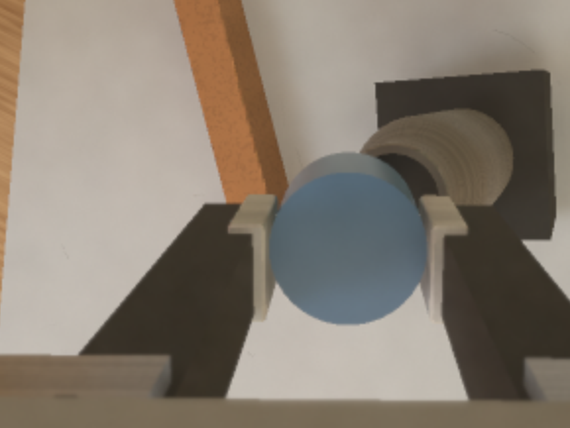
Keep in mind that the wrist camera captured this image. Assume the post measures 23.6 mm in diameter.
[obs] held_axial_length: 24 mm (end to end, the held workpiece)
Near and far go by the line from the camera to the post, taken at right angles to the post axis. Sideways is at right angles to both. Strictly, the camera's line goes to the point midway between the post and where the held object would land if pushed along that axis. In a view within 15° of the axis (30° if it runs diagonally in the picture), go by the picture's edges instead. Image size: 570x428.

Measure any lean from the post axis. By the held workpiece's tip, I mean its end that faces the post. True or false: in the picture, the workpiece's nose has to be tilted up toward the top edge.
False

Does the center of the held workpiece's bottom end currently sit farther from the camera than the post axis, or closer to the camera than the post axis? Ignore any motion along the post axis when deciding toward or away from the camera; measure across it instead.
farther

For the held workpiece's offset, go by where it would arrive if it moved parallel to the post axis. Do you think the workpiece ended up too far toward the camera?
No

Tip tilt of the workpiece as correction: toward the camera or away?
As correction, the tip should be tilted 11° toward the camera.
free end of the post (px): [393, 199]
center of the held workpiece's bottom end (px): [348, 219]
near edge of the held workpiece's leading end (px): [406, 183]
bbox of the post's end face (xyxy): [340, 145, 447, 253]
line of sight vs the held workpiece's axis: 13 degrees
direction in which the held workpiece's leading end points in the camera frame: [0.01, -0.20, 0.98]

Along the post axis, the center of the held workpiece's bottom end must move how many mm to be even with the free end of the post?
Hard to tell when looking along the axis: roughly 5 to 24 mm. A look from the side would settle it.
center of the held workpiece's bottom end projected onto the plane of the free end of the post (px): [358, 213]
